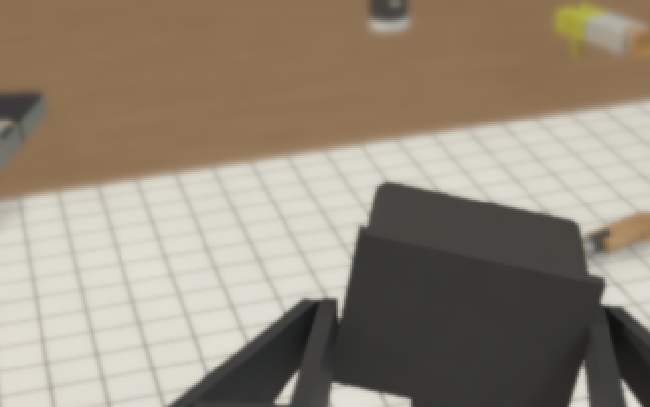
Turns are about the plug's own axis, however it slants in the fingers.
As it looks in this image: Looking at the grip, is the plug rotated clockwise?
yes
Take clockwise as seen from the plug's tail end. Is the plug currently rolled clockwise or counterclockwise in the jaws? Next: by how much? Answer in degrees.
clockwise, 11°
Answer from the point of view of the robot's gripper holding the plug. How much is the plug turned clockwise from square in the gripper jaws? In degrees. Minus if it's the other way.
11
